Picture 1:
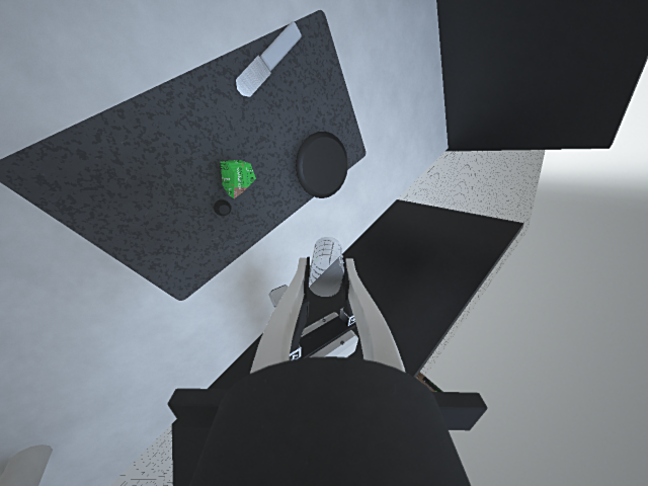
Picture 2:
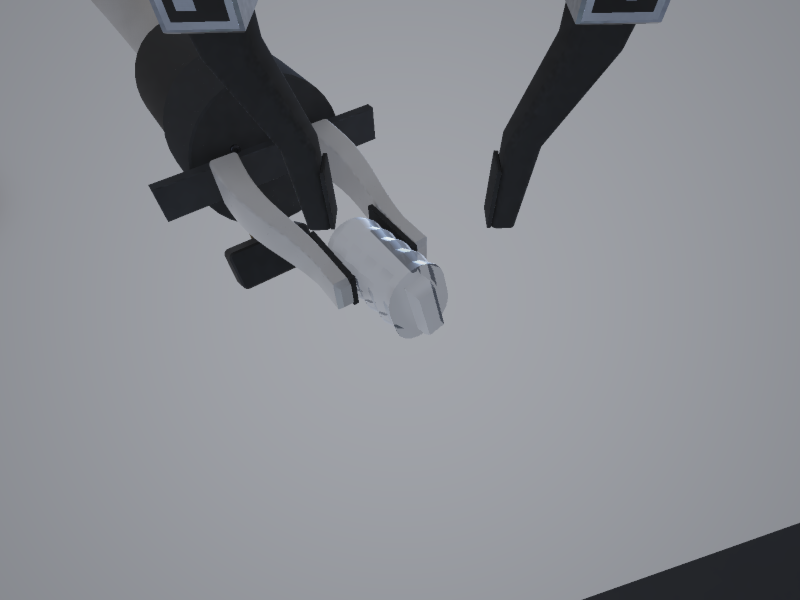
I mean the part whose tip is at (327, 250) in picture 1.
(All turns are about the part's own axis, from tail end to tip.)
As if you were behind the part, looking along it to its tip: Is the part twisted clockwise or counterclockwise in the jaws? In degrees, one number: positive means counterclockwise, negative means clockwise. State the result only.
-9
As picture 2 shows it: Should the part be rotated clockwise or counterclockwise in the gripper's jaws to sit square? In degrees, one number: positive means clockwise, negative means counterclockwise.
9
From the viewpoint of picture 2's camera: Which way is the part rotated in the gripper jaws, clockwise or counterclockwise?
Counterclockwise
